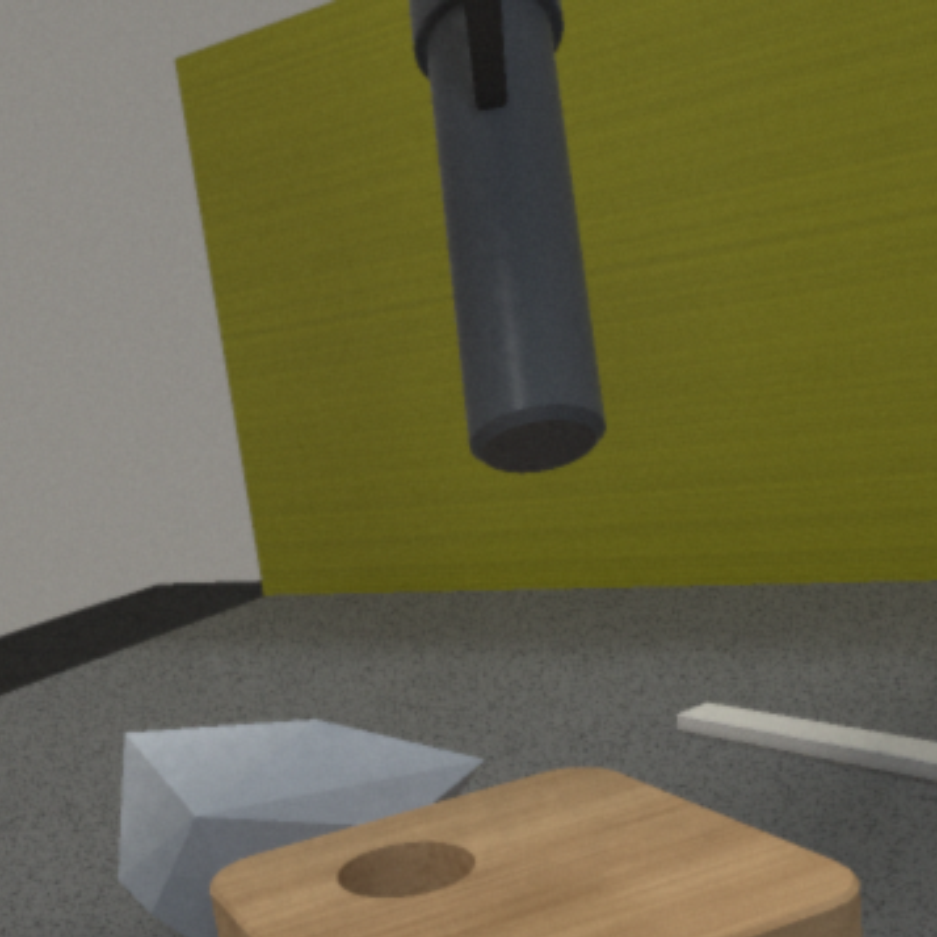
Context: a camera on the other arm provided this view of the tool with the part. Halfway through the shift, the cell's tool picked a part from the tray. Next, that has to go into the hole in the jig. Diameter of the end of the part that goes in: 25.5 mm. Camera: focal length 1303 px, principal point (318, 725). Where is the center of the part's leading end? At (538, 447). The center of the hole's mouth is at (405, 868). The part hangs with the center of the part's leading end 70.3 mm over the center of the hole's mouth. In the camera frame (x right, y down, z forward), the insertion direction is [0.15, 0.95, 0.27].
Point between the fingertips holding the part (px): (486, 71)
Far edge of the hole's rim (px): (406, 842)
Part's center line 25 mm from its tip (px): (523, 329)
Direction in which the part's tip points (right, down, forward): [0.07, 0.97, -0.25]
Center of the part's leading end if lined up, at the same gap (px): (350, 489)
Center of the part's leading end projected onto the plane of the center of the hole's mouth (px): (575, 799)
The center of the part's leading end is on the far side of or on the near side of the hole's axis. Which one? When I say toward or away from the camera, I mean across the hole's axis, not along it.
Far side
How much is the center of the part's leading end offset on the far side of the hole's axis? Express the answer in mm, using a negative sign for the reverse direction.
26.4
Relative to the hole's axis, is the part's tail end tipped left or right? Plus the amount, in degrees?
Right, 1°
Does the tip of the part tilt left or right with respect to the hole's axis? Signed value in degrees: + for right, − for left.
-1
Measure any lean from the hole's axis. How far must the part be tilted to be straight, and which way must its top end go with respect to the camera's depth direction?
31 degrees, top end toward the camera
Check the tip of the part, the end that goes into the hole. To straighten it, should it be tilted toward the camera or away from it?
Away from it
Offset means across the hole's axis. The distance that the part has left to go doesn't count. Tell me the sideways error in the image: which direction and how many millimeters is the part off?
Right, 34.0 mm
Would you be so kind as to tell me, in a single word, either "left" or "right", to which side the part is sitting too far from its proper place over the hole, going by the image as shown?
right
